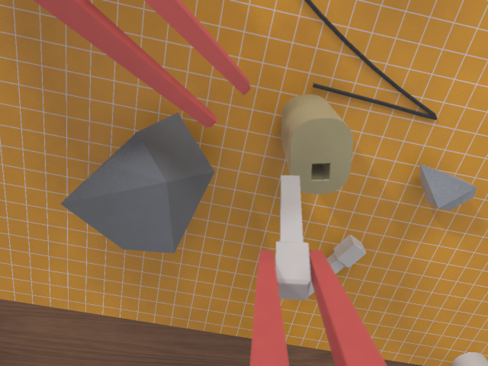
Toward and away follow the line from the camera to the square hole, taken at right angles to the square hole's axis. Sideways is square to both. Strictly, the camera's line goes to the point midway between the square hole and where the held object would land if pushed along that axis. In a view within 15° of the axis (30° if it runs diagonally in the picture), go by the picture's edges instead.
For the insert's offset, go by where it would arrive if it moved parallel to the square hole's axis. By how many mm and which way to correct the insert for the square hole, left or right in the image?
14.4 mm right
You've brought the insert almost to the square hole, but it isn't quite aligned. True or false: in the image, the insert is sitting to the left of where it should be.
True
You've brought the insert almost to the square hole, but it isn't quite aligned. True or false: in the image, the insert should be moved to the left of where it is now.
False
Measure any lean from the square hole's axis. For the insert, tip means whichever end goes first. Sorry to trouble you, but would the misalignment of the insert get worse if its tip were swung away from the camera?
No
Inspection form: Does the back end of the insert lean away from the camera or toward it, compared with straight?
The back end leans 13° away from the camera.
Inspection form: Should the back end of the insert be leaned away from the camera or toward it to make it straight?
The back end should be leaned 13° toward the camera.
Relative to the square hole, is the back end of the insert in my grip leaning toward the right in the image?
No
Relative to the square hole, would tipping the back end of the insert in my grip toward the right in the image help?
Yes
